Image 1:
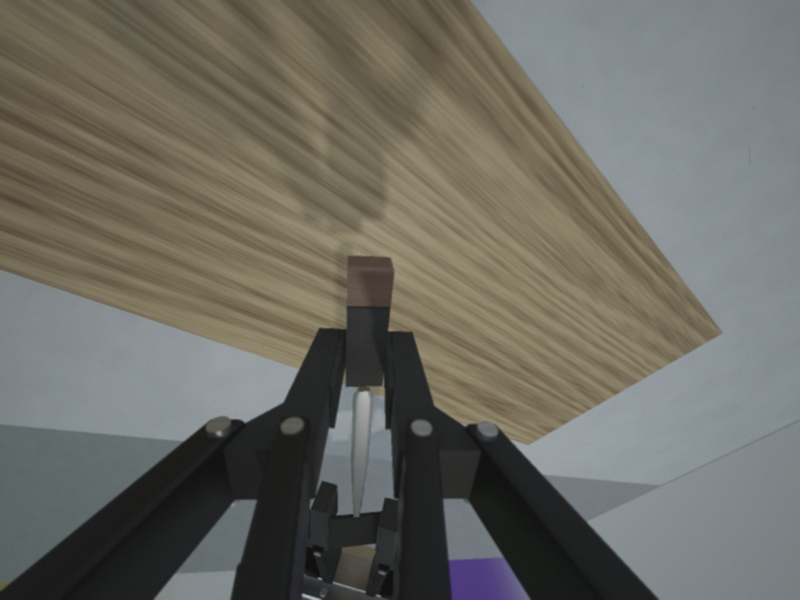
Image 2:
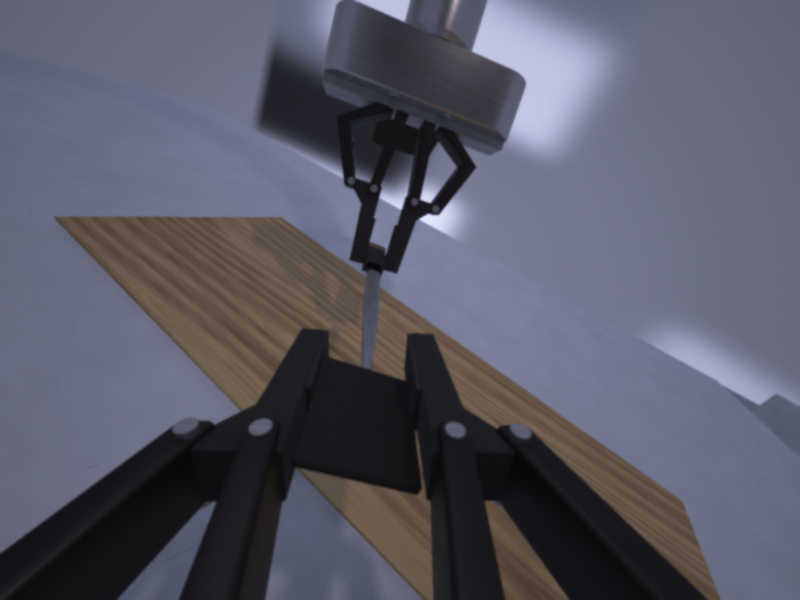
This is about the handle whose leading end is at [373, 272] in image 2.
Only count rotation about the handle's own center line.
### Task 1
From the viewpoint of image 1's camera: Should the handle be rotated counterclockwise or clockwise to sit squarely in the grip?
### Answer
Clockwise
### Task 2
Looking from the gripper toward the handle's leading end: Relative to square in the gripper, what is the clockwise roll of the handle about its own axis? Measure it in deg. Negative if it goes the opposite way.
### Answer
18
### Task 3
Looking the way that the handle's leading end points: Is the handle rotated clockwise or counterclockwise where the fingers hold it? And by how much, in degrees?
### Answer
Clockwise, 18°
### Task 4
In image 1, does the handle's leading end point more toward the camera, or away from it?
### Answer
Toward
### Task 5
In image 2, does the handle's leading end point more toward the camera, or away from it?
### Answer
Away
